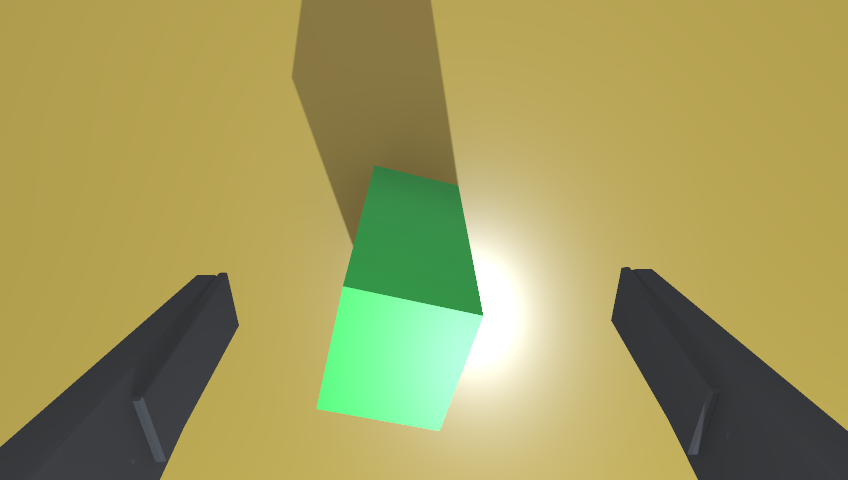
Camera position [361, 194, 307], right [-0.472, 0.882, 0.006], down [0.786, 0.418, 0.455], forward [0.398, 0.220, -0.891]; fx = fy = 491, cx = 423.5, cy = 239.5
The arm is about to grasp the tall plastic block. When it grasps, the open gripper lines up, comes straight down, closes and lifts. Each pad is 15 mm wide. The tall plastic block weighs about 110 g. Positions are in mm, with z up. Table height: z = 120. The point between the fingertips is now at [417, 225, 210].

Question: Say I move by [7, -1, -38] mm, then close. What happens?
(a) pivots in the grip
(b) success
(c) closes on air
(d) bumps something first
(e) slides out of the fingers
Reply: b

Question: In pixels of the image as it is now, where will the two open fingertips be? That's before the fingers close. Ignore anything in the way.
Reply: [266, 246] and [555, 242]

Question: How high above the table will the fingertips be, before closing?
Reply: 53 mm

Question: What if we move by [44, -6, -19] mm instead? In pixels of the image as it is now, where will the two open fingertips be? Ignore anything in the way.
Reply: [190, 363] and [485, 359]

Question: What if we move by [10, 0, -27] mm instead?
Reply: [254, 271] and [560, 267]
